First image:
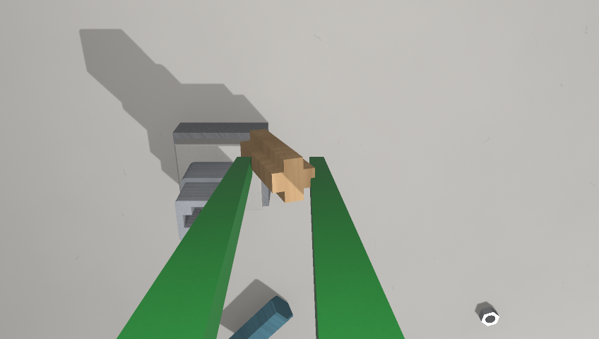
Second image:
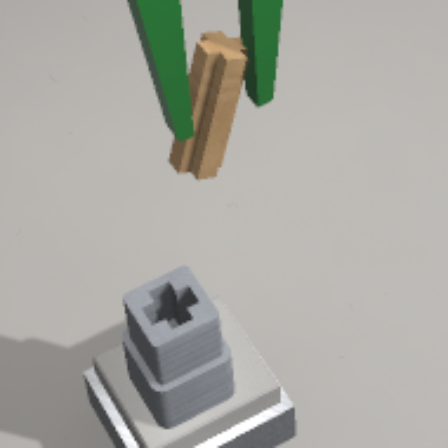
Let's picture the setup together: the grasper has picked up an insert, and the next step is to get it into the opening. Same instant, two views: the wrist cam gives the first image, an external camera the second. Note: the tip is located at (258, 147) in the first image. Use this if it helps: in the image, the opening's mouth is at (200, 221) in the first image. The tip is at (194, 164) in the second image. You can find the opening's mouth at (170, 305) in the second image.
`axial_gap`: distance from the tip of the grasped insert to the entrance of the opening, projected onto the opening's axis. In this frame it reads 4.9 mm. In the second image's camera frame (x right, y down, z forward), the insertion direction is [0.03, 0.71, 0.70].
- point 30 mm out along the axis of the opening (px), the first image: (182, 266)
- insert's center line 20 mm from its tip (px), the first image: (275, 162)
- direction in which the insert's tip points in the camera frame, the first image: [-0.36, -0.30, 0.88]
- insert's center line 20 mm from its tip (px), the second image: (210, 102)
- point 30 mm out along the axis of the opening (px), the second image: (160, 231)
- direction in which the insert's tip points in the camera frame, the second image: [-0.23, 0.85, 0.47]
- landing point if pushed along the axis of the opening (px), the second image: (196, 176)
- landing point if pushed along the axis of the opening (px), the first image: (259, 142)
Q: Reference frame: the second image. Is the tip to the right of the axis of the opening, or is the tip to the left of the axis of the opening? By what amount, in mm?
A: 10.9 mm right
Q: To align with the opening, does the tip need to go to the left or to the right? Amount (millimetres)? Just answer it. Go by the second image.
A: 10.9 mm left
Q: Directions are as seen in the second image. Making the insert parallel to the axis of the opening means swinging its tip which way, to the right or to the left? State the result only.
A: right
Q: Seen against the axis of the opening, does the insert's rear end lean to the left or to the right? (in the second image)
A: right
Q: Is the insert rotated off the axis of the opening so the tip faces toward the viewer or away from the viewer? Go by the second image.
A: toward
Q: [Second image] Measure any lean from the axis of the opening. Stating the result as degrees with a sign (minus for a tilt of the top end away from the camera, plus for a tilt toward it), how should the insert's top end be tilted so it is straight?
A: +14°
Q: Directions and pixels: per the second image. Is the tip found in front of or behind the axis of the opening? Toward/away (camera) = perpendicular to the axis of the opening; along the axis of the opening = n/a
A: behind
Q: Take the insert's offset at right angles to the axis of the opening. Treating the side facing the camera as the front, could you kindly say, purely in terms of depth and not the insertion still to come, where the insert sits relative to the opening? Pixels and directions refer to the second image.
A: Behind it
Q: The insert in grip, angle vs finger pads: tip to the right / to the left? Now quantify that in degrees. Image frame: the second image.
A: 21 degrees left
